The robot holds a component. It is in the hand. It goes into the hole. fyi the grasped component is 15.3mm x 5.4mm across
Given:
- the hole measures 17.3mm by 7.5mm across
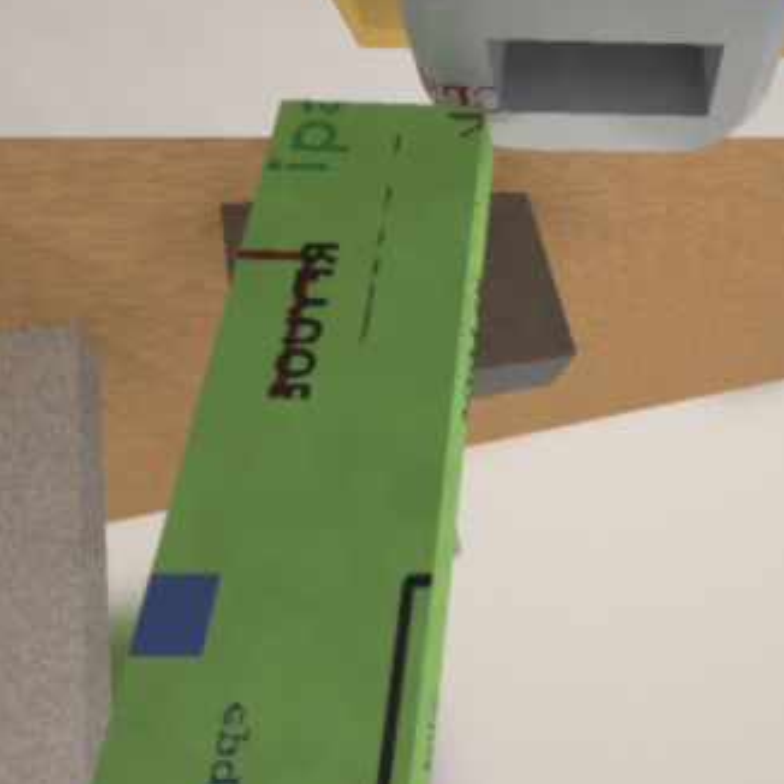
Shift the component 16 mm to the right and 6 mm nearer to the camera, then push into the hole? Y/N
Yes. It's already straight, so go ahead.
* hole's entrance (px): (604, 80)
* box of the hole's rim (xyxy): [485, 38, 725, 116]
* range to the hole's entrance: 5.5 cm
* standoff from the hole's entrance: 2 mm
